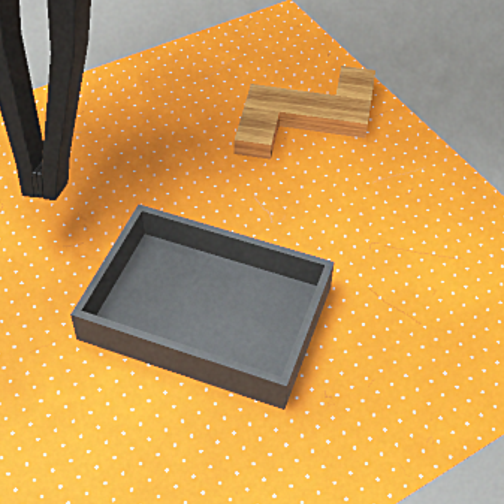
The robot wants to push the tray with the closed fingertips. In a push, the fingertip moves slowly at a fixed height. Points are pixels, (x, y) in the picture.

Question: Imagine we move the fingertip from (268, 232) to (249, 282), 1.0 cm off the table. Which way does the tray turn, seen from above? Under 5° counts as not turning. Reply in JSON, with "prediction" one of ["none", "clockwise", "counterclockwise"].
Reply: {"prediction": "clockwise"}
